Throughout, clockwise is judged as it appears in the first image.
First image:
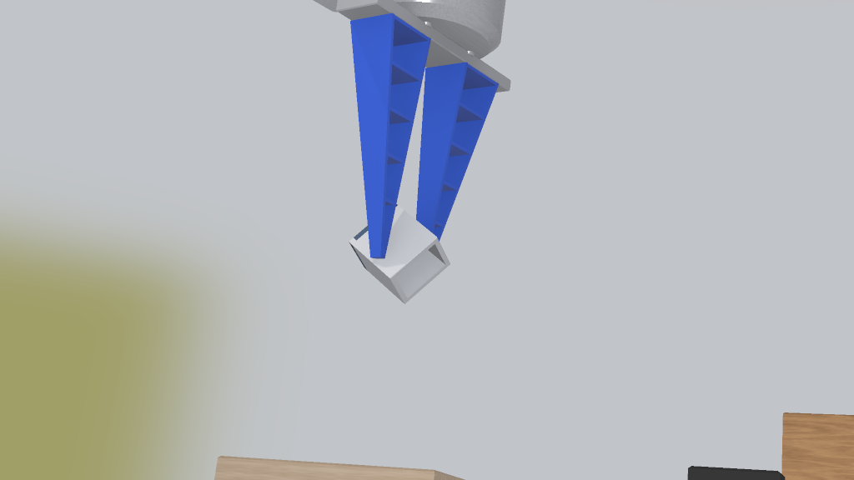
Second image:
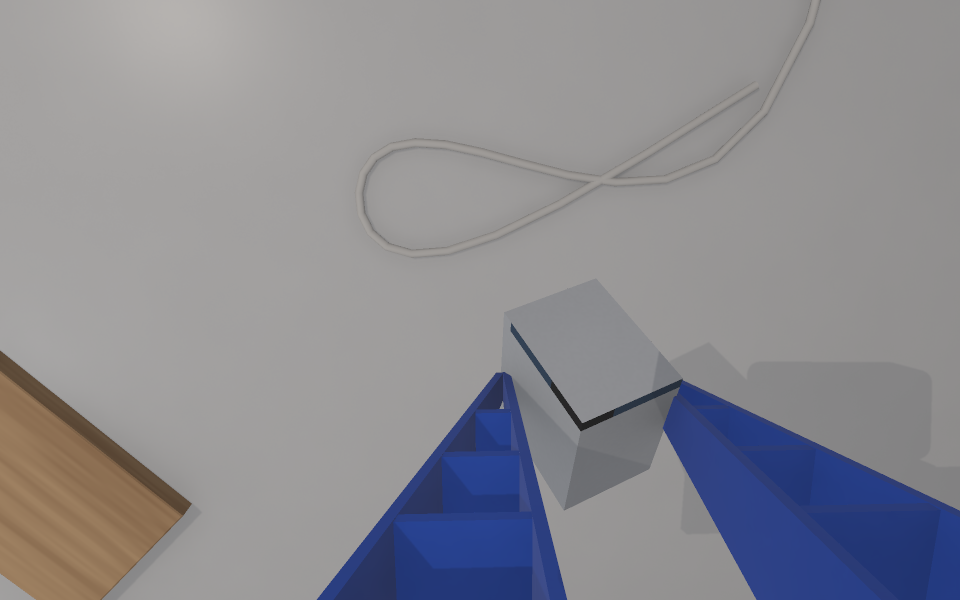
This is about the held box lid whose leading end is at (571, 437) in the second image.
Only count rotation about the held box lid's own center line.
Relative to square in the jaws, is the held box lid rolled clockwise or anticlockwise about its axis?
Clockwise
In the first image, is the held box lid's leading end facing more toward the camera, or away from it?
Toward
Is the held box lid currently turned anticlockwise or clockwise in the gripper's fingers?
Clockwise
